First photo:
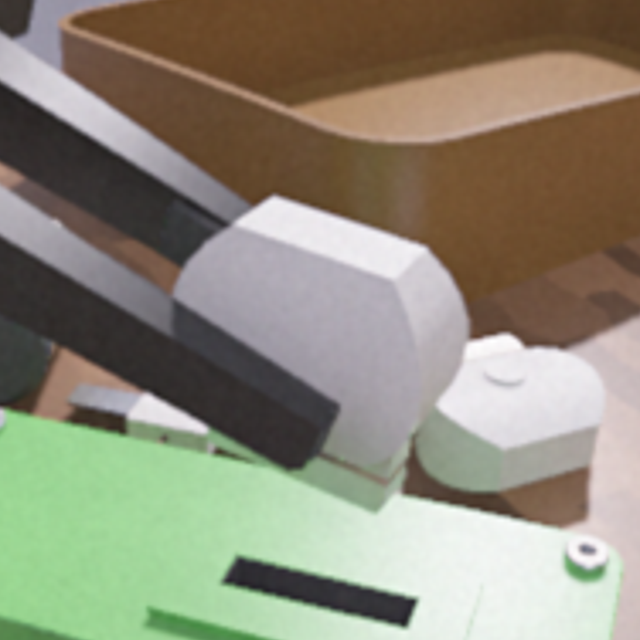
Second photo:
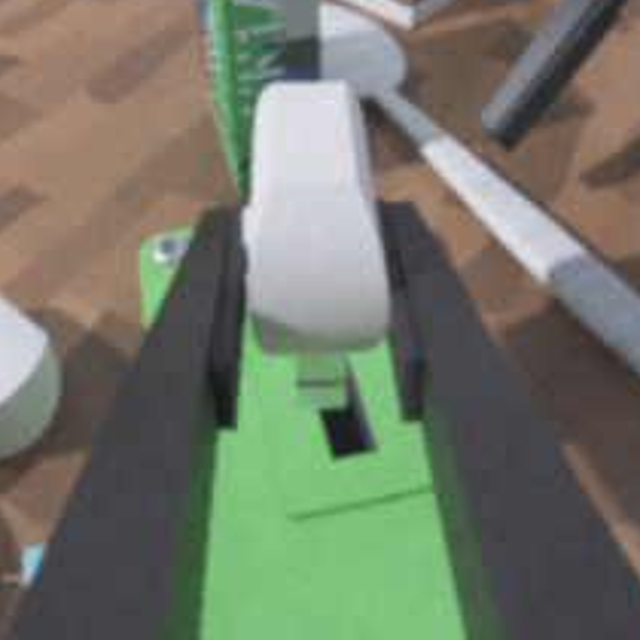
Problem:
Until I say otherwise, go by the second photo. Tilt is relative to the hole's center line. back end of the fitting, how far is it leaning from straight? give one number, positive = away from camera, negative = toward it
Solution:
+5.5°
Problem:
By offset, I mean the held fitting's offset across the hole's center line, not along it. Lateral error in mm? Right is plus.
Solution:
-1.8 mm
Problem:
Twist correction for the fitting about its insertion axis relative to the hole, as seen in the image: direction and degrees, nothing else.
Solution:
counterclockwise 10.3°
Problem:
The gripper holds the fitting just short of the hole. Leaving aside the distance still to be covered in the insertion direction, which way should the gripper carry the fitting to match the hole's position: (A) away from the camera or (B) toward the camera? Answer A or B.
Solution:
A
